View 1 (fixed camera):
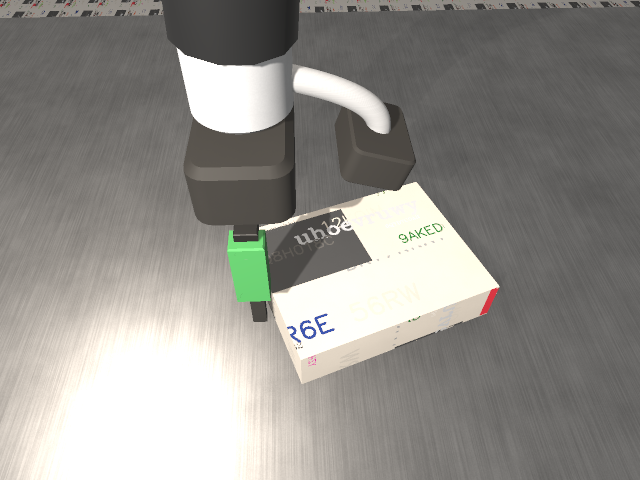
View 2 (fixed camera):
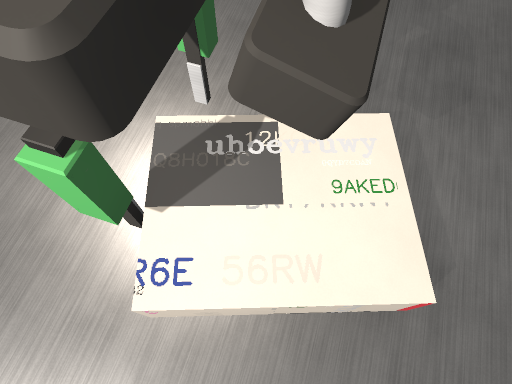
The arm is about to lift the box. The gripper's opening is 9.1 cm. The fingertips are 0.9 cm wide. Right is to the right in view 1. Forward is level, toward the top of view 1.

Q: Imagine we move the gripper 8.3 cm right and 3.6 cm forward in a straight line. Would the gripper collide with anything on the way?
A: Yes
